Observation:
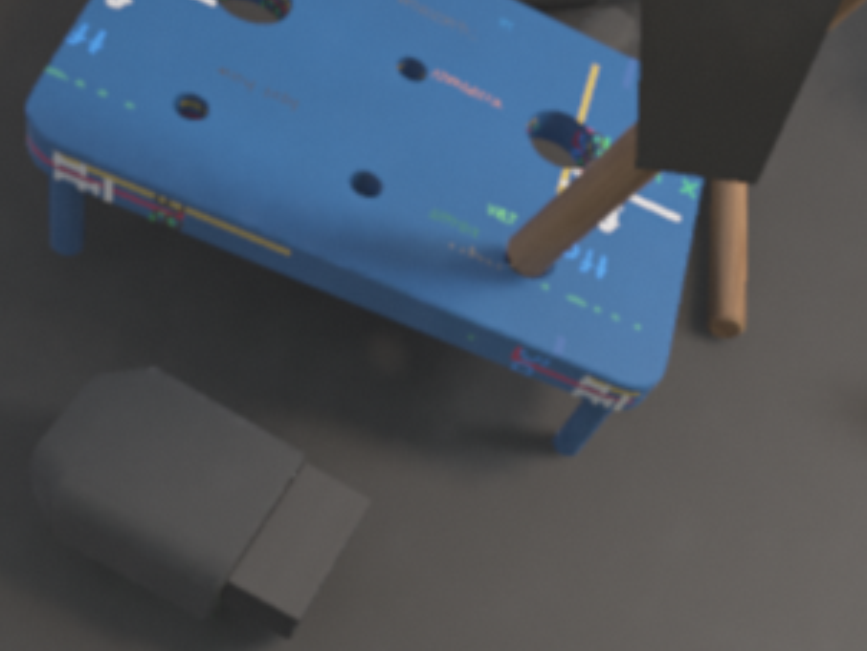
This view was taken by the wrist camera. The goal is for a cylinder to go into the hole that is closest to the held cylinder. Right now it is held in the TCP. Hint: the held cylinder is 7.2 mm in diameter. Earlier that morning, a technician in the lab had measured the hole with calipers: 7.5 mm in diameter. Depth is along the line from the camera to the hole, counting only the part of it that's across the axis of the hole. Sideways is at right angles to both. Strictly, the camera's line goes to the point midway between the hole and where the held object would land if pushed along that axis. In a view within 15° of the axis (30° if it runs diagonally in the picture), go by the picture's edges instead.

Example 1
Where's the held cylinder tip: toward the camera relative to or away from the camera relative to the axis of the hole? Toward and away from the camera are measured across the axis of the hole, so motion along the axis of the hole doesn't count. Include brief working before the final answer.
Tip at (524, 257), hole at (528, 256)
Gap along the axis ≈ 2.3 mm
Pushed straight in, it lands at (519, 266)
Its miss has a component of 13.8 px toward the camera
Scale that way ≈ 4.79 px/mm
Offset = 13.8 / 4.79 = 2.9 mm
=> toward

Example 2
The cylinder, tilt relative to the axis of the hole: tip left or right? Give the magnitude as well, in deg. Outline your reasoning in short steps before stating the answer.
Tip at (524, 257)
20 mm back along its center line: (603, 186)
If it were straight, that would be at (574, 167)
The difference has a component of 35.1 px right
At about 7.3 px/mm, that's 35.1 / 7.3 = 4.8 mm
Its back end leans asin(4.8 / 20) = 14° that way, so its tip points left
=> left, 14 deg

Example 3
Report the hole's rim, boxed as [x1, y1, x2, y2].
[506, 236, 551, 275]

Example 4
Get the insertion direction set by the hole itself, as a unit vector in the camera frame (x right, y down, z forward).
[-0.35, 0.39, 0.85]

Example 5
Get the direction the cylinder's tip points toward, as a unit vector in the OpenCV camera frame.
[-0.56, 0.28, 0.78]

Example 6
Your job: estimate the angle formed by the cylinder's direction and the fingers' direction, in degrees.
33 deg

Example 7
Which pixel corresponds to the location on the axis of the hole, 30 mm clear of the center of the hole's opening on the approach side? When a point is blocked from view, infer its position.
(607, 116)

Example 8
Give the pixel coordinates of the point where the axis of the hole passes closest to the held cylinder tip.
(534, 247)
